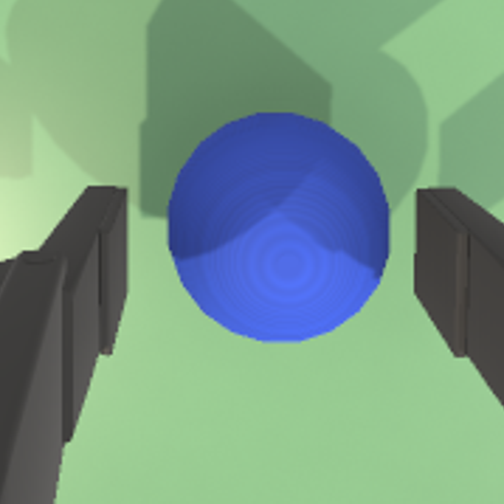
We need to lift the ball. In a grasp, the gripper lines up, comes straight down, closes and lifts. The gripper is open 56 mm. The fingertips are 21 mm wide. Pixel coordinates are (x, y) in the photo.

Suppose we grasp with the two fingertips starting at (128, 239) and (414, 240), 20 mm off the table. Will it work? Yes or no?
Yes
